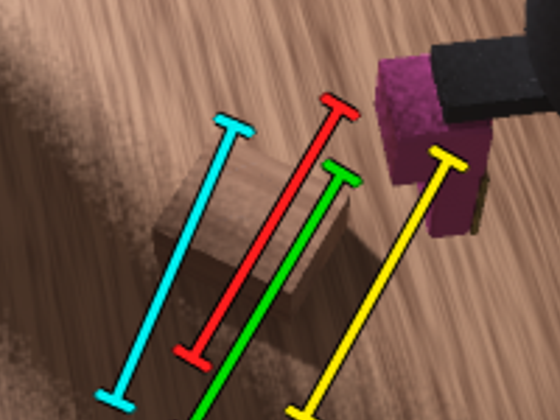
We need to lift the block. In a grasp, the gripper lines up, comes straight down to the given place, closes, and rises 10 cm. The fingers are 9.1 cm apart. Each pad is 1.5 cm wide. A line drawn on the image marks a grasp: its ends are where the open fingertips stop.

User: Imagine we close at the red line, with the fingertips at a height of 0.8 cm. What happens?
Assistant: It's held firmly, and lifts cleanly.
